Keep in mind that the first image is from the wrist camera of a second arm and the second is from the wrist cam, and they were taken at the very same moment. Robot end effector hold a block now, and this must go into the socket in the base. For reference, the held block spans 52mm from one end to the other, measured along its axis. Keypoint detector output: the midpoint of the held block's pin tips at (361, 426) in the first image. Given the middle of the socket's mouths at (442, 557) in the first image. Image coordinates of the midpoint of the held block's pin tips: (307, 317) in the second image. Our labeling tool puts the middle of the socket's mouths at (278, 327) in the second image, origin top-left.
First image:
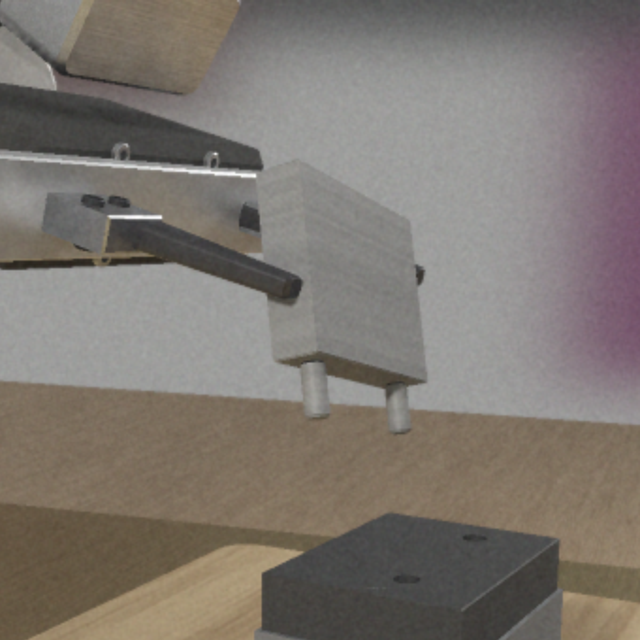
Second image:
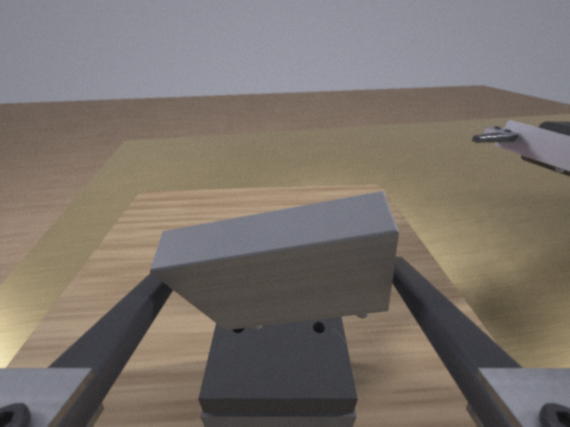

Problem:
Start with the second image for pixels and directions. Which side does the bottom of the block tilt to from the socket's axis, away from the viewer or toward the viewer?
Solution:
Away

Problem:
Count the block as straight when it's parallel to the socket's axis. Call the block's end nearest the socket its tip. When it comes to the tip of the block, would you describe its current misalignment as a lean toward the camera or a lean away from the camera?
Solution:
Away

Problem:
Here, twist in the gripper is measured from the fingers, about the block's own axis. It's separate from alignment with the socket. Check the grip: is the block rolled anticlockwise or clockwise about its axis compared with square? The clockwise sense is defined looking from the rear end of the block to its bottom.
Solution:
Anticlockwise

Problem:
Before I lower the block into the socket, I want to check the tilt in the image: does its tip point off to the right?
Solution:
Yes

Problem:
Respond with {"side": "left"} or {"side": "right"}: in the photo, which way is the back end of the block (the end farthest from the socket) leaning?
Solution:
{"side": "left"}

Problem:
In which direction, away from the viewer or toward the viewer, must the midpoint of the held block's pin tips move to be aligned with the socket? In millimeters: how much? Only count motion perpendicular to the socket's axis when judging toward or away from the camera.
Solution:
15.0 mm away

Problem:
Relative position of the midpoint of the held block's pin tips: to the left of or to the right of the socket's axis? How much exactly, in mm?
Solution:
11.5 mm right

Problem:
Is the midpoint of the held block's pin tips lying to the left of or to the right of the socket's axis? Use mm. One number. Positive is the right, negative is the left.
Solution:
11.5
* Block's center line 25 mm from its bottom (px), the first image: (350, 314)
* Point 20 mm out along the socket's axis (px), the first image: (445, 470)
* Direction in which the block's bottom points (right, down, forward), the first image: [0.10, 0.99, -0.13]
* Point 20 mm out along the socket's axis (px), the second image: (278, 299)
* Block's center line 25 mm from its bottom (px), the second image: (292, 286)
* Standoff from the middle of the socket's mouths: 30.1 mm
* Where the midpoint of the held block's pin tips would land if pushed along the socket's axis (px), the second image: (304, 361)
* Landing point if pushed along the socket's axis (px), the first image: (359, 559)
